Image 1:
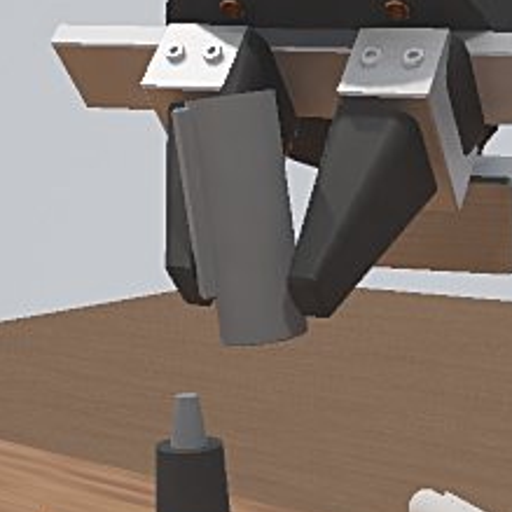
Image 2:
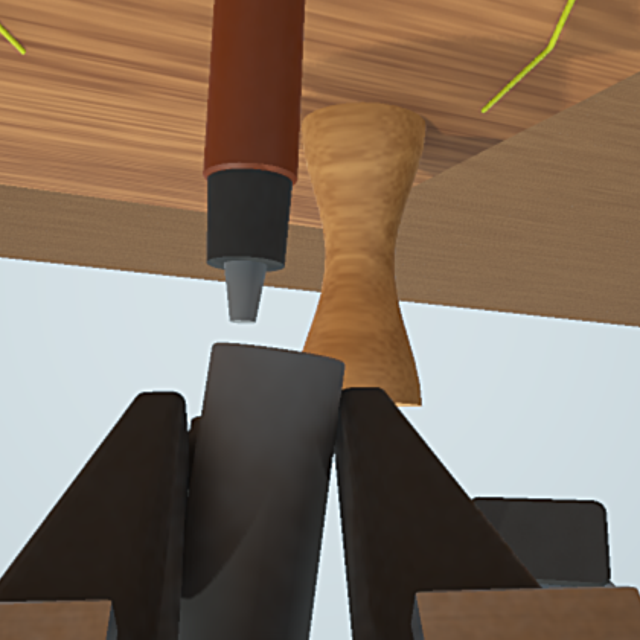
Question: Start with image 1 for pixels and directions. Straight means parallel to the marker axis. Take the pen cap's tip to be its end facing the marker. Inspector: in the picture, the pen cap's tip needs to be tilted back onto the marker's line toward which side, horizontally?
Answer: Left
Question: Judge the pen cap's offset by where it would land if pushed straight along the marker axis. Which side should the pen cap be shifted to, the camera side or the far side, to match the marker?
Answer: The camera side, 17 mm.
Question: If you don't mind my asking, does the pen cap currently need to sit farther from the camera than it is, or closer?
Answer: closer
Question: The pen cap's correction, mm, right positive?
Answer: -14 mm
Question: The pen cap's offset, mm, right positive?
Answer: 14 mm
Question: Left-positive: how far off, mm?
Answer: -14 mm
